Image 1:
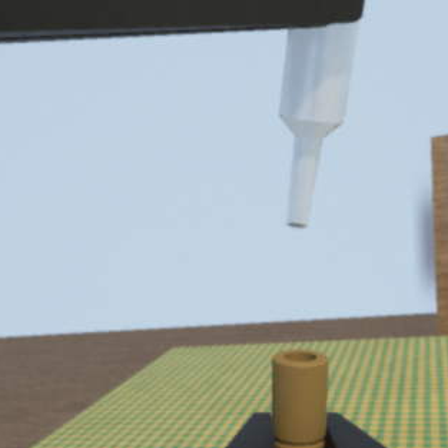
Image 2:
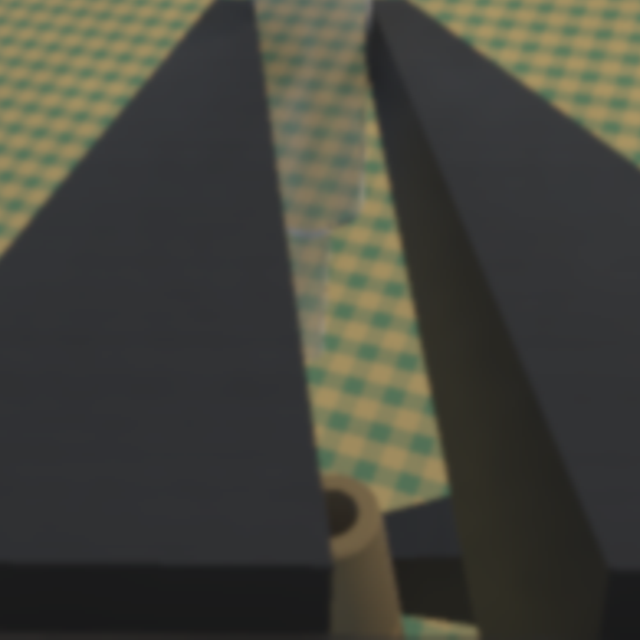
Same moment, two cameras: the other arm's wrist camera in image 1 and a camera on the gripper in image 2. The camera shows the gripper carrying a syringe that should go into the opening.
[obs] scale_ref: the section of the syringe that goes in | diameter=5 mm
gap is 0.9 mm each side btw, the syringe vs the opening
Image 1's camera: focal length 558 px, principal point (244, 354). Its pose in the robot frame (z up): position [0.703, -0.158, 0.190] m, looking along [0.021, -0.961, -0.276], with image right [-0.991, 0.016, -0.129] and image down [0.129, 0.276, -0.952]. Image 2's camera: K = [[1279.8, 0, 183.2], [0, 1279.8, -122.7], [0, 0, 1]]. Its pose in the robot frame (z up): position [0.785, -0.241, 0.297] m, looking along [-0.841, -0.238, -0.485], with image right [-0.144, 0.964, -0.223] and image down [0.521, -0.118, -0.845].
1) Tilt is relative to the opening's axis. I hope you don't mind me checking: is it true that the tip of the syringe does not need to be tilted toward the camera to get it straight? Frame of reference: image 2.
Yes

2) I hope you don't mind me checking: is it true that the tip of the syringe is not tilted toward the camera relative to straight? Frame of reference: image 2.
No

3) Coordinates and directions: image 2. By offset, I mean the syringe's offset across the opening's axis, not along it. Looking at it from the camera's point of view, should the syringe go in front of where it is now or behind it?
behind

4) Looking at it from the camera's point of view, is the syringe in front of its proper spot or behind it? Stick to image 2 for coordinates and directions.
front

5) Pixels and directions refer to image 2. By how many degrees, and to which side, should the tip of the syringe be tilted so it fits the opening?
11° to the right

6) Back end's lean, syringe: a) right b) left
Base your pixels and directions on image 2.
a

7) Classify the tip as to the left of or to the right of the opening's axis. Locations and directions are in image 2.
right

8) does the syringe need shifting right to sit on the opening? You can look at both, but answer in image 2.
no
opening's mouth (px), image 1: (300, 356)
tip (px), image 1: (296, 225)
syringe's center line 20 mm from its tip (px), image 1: (311, 112)
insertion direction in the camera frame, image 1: [0.00, 0.96, 0.28]
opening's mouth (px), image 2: (330, 513)
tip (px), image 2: (304, 348)
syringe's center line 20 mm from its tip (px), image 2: (307, 189)
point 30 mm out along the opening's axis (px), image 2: (287, 315)
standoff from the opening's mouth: 27 mm
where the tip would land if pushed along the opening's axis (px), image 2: (341, 524)
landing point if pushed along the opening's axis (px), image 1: (293, 358)

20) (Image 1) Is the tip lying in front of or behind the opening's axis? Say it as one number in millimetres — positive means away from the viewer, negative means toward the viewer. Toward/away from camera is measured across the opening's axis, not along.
-2

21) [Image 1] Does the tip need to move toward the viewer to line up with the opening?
no

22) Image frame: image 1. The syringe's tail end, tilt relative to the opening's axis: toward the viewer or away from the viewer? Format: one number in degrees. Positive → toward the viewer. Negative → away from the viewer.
9

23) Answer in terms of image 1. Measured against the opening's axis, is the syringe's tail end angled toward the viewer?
yes
